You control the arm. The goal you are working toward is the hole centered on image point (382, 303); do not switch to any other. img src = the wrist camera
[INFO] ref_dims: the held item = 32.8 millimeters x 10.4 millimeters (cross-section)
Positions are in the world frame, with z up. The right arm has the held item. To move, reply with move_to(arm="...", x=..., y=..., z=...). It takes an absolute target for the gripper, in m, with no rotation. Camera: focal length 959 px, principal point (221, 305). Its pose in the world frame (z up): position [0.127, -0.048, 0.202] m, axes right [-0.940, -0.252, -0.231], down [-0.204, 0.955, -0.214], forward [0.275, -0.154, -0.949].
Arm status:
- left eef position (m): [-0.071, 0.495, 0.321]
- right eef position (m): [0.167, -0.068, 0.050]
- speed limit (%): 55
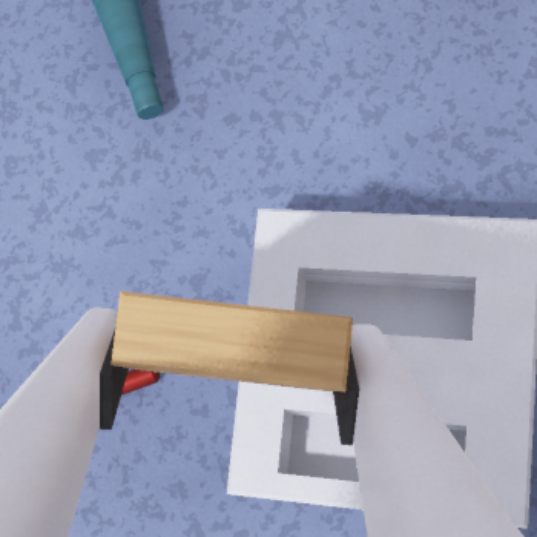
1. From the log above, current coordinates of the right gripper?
[0.167, -0.068, 0.050]

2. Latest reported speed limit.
55%

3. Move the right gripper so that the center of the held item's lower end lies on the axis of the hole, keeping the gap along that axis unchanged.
move_to(arm="right", x=0.145, y=-0.086, z=0.050)
